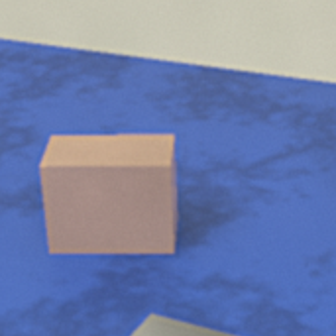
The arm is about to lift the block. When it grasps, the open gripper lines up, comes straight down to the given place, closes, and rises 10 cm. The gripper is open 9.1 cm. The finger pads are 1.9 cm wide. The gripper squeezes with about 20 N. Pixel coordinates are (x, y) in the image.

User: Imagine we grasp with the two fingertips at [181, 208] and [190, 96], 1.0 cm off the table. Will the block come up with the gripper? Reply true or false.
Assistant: false
